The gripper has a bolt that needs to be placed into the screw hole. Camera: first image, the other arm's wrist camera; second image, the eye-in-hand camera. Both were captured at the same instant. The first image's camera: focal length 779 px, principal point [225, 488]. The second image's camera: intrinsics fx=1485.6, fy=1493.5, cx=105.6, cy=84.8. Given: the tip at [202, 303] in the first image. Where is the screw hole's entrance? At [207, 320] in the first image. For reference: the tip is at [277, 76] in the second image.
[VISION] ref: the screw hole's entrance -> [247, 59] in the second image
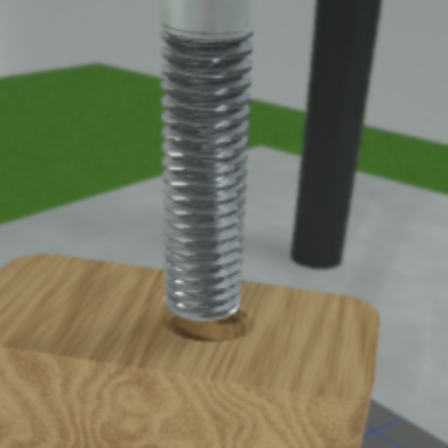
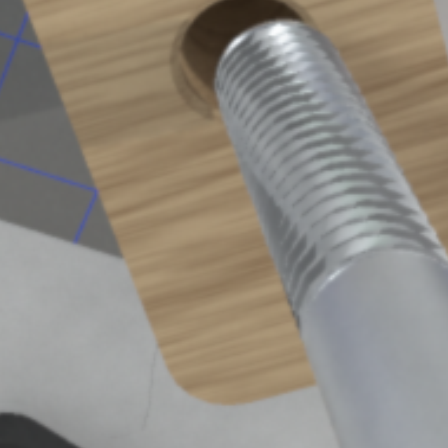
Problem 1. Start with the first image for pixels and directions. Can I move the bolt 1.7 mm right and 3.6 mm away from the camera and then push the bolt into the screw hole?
No. Tilt the bolt's tail end 5 degrees away from the camera, pivoting on its tip. Then make that move, and slide it straight in.
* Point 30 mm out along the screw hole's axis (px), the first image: [213, 208]
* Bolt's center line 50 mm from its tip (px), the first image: [206, 97]
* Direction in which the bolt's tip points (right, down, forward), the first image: [-0.04, 0.73, 0.68]
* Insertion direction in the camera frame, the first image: [-0.06, 0.79, 0.61]
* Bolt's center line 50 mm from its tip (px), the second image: [356, 255]
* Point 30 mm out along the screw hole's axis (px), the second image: [267, 156]
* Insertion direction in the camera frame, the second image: [-0.01, -0.46, 0.89]
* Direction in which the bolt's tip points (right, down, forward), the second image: [-0.09, -0.44, 0.89]
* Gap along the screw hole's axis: 6.4 mm
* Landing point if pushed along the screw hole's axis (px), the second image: [272, 58]
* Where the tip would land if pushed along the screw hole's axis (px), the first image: [201, 326]
